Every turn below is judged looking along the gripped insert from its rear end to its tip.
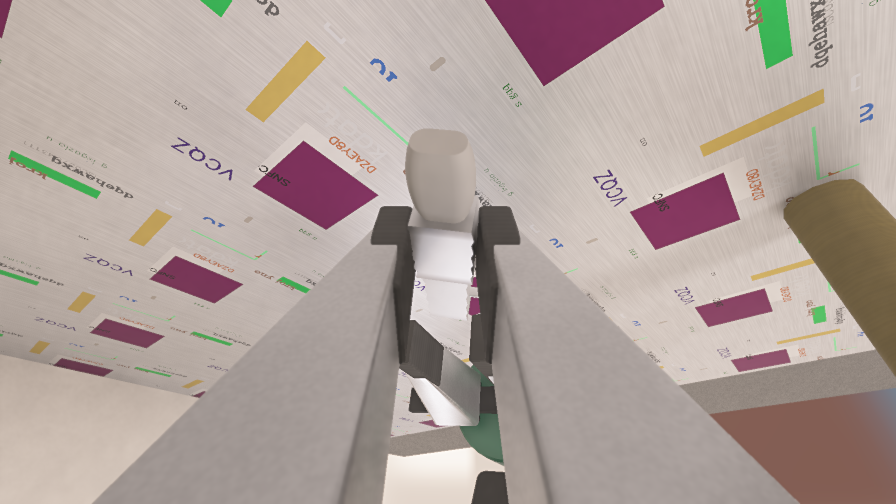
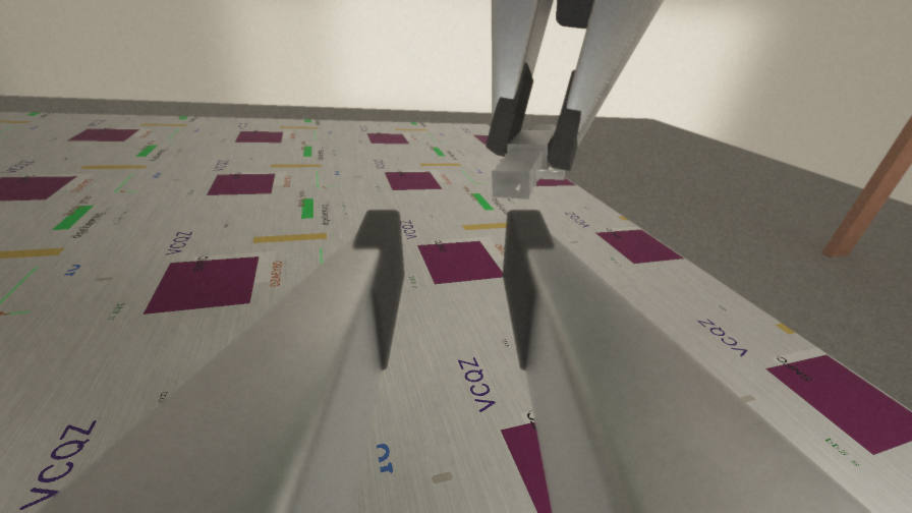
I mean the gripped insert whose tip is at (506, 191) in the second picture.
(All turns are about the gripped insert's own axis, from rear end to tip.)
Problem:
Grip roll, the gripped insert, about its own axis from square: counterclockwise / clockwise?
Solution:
Clockwise
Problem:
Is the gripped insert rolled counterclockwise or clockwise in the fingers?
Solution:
Clockwise
